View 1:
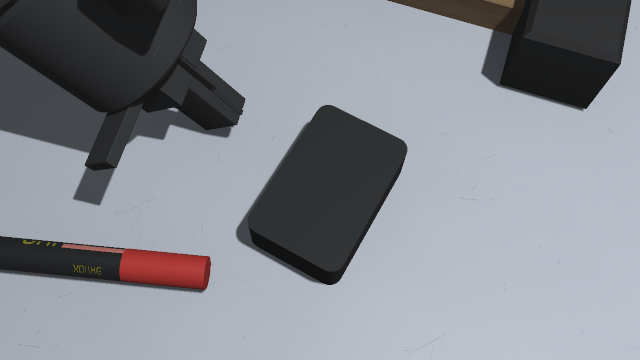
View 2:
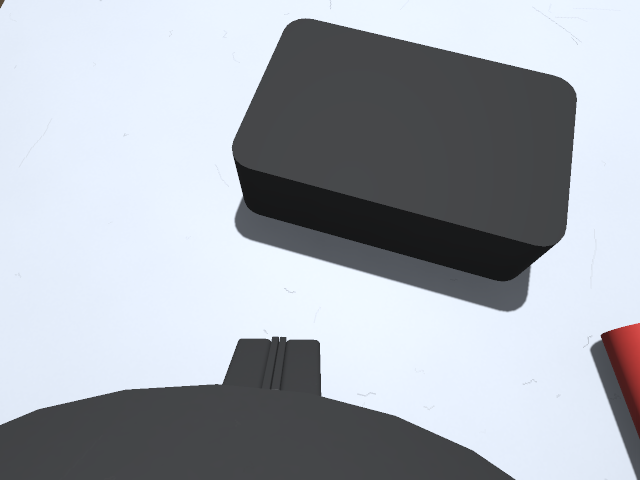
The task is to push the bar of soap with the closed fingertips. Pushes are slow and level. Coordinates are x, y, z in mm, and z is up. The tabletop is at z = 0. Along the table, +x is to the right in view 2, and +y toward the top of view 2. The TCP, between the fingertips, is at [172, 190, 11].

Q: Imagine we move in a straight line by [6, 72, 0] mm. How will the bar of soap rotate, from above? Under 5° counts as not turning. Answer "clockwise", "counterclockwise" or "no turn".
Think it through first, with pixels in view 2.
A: The push goes from [279, 387] to [310, 117].
In view 2, it goes mostly up.
The center of mass is at [402, 146].
The push's line passes left of the center of mass.
Pushing up, left of the center of mass, turns it clockwise.
Answer: clockwise
